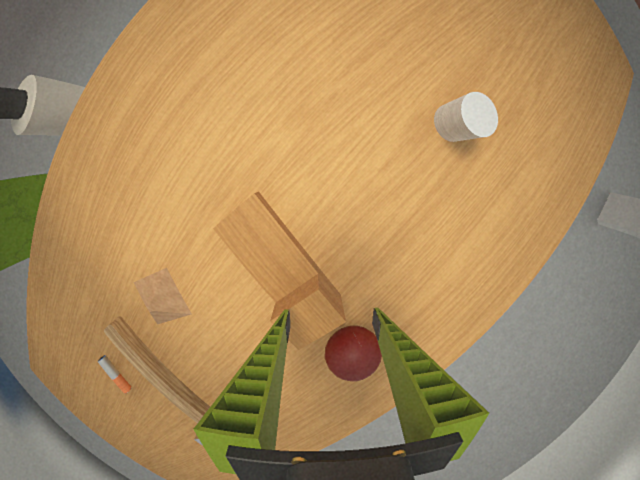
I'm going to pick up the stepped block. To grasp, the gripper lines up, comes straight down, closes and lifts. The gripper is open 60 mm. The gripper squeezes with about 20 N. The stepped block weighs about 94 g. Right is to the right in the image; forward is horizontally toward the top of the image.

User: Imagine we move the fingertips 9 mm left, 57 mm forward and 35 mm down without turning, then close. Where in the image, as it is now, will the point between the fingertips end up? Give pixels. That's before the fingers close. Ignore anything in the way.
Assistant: (318, 228)

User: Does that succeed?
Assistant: No

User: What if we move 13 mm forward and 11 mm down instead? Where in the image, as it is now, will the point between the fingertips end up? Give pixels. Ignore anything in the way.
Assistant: (331, 295)

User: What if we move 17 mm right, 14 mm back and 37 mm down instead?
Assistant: (348, 308)
